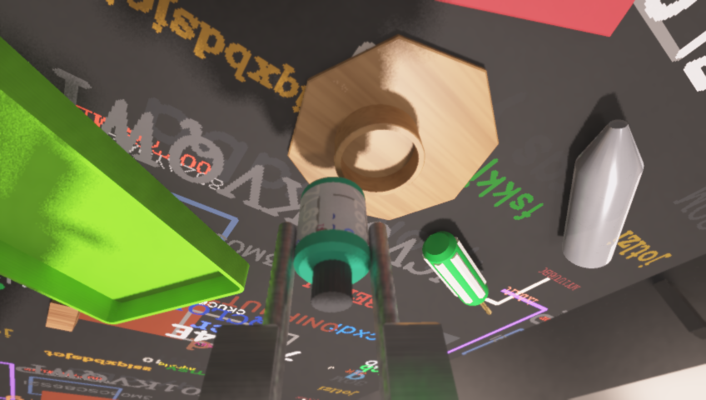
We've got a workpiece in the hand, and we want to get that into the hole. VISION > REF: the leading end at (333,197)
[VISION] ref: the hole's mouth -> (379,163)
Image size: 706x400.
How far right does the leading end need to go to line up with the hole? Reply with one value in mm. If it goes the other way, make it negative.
20.5

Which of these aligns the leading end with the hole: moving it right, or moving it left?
Right
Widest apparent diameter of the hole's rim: 78 px
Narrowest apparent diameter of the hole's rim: 62 px

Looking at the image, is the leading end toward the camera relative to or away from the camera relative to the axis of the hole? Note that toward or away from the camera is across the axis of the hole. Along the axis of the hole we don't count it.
Away
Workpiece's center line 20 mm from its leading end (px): (332,234)

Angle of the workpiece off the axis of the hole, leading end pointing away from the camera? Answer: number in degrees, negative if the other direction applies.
0
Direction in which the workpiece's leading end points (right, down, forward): [-0.03, -0.71, 0.71]
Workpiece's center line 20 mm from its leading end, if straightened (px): (332,234)
